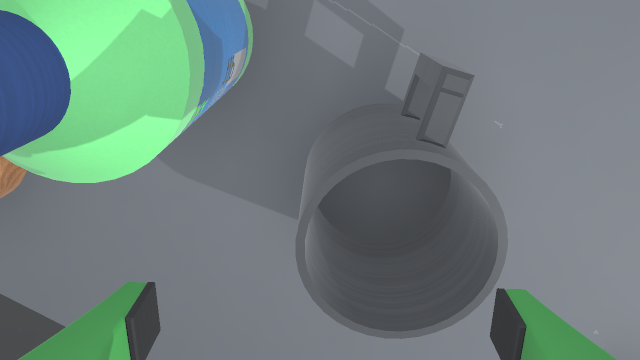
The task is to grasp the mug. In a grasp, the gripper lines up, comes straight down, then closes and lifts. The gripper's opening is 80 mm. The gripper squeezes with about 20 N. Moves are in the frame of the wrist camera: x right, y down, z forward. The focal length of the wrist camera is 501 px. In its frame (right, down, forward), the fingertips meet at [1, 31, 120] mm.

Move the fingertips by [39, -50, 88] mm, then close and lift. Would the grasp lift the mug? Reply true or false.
true

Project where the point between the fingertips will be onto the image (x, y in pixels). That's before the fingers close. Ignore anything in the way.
[415, 133]

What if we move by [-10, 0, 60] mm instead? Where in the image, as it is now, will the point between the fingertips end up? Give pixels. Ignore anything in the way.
[296, 266]

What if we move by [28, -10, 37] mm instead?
[412, 247]

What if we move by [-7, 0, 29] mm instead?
[300, 284]

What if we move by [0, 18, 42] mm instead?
[323, 330]

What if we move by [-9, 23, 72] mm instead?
[300, 320]

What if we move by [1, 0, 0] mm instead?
[327, 308]
